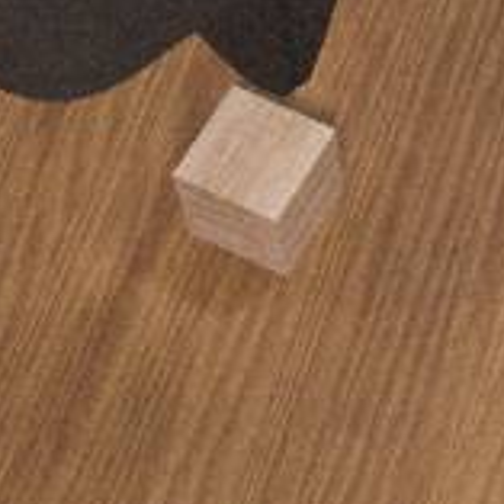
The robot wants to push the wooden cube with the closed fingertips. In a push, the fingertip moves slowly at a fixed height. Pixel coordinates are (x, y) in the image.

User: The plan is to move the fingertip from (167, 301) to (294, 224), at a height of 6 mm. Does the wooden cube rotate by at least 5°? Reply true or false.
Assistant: true
